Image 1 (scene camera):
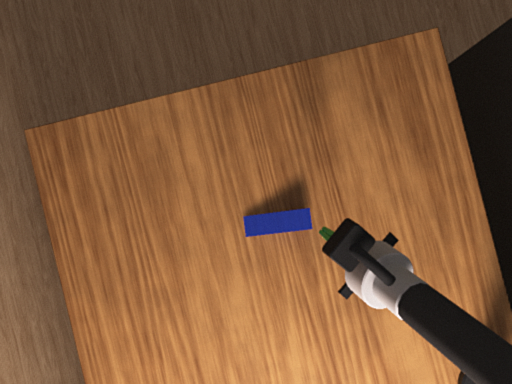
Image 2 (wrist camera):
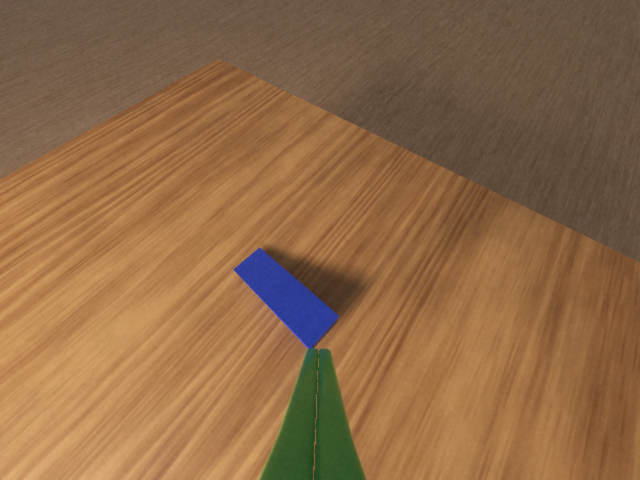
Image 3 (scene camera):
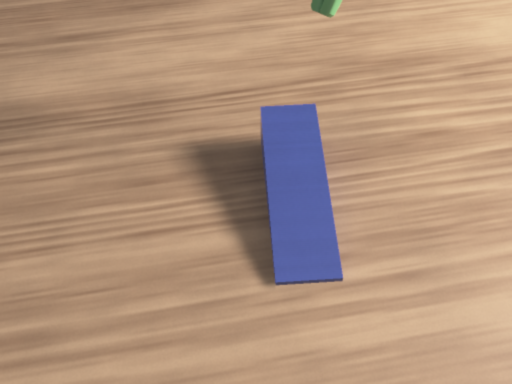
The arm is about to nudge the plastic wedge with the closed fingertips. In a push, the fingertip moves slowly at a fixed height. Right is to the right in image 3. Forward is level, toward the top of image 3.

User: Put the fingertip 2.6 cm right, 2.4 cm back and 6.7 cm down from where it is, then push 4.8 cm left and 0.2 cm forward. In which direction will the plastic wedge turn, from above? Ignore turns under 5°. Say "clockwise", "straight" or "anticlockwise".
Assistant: anticlockwise
